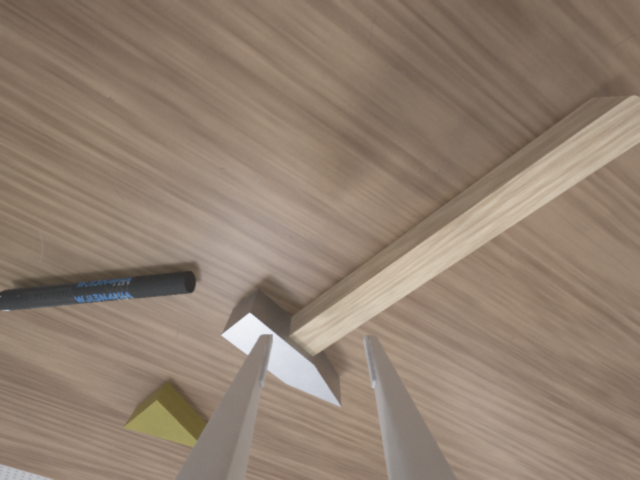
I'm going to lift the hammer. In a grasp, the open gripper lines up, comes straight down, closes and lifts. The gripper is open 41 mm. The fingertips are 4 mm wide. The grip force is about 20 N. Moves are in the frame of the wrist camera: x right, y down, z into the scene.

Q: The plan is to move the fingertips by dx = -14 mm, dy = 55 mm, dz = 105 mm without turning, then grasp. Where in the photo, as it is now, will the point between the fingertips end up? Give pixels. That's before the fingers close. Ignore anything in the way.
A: (301, 360)

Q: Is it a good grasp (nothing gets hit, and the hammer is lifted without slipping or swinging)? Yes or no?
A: No

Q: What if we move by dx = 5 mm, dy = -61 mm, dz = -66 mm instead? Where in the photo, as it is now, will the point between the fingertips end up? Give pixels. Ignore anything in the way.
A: (337, 162)

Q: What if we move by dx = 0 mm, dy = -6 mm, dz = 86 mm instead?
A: (319, 289)

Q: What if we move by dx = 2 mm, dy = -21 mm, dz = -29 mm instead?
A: (324, 306)

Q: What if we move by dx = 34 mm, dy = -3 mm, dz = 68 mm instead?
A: (367, 299)
